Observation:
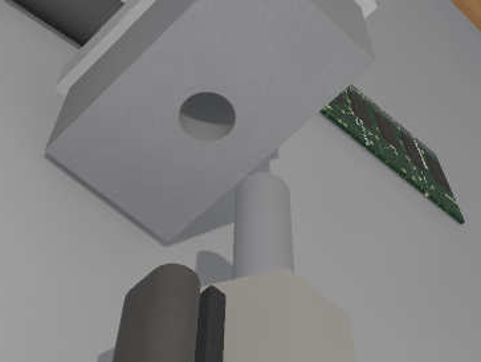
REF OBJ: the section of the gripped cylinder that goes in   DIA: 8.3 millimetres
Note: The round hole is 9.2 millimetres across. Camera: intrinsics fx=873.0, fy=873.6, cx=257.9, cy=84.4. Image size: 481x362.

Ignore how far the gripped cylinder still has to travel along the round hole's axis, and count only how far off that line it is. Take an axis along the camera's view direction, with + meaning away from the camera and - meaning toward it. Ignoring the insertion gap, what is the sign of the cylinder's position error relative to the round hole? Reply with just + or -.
+

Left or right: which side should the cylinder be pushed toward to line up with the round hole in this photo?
left

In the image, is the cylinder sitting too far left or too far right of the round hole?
Right
